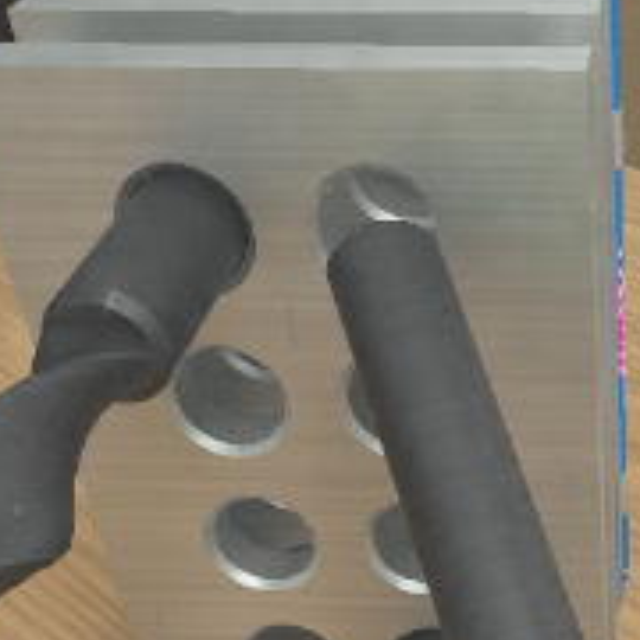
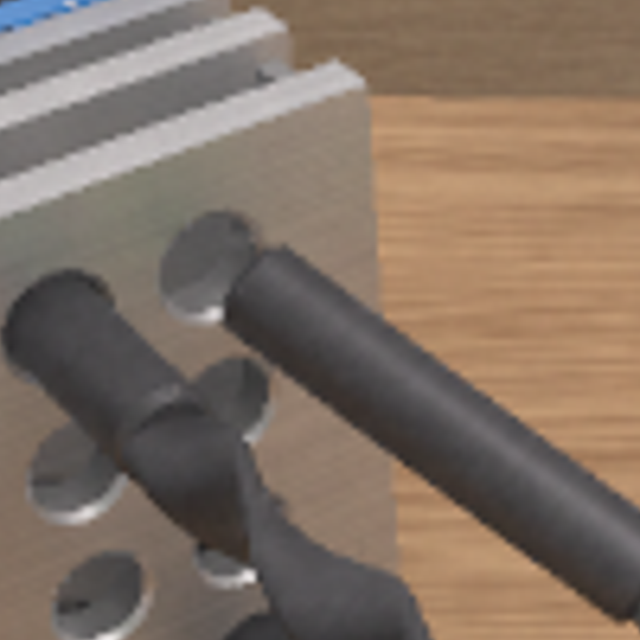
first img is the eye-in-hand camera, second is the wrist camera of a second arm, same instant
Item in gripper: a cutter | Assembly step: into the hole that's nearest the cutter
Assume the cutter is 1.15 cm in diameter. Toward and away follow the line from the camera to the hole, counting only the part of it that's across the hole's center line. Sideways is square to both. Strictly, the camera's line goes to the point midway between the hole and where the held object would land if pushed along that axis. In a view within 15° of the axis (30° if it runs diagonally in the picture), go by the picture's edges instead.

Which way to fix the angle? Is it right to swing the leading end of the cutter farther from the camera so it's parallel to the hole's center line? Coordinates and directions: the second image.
Yes
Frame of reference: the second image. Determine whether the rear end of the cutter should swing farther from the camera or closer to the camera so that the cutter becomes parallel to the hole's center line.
Closer
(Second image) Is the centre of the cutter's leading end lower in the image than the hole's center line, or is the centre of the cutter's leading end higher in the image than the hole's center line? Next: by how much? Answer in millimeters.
Higher, 1 mm
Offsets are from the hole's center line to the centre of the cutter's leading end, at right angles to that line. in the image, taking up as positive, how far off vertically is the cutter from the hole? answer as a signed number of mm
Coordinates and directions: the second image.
+1 mm
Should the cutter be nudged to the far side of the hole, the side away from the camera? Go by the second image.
No
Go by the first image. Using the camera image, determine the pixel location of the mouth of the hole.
[376, 234]
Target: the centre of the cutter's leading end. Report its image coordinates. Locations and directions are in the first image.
[381, 254]
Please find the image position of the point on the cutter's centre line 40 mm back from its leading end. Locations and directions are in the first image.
[501, 601]
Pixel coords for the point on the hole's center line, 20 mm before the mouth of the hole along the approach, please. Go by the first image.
[335, 328]
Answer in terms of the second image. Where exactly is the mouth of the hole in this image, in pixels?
[212, 267]
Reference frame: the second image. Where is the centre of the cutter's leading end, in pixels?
[247, 281]
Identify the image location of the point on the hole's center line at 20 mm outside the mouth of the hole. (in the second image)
[306, 349]
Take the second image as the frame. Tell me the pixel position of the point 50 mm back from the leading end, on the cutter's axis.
[610, 552]
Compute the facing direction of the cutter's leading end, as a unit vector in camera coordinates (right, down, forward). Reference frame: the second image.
[-0.80, -0.58, 0.14]
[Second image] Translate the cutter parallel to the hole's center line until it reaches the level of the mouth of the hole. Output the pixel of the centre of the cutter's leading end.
[223, 260]
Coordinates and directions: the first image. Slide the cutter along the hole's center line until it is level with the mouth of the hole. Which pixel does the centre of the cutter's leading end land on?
[390, 232]
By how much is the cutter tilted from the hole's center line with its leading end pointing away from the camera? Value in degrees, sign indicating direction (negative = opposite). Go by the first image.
-12
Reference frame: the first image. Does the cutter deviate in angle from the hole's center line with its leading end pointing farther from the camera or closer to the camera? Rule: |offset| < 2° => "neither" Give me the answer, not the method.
Closer
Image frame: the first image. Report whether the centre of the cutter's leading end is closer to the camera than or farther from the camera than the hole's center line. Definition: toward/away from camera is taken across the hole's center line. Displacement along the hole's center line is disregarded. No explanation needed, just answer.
Closer
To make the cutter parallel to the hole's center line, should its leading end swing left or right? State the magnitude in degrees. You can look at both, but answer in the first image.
Right, 31°
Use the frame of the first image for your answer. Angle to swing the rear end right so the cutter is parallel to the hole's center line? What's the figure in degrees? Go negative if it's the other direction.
-31
